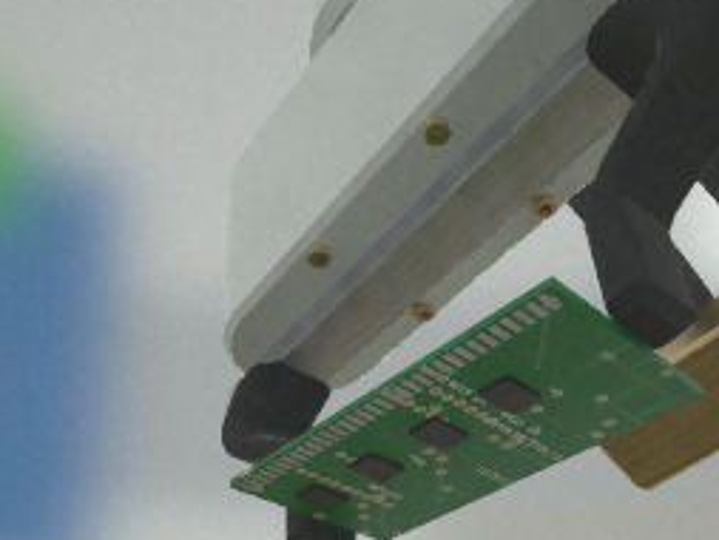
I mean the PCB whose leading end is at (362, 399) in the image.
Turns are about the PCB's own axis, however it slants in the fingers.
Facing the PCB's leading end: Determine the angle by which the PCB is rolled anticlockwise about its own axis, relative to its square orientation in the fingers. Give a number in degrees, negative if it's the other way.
-5
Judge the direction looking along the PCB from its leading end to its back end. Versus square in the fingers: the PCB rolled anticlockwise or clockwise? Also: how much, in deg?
5° clockwise
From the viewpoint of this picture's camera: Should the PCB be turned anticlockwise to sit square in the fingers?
yes
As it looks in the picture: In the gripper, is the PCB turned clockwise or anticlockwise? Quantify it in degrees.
5° clockwise
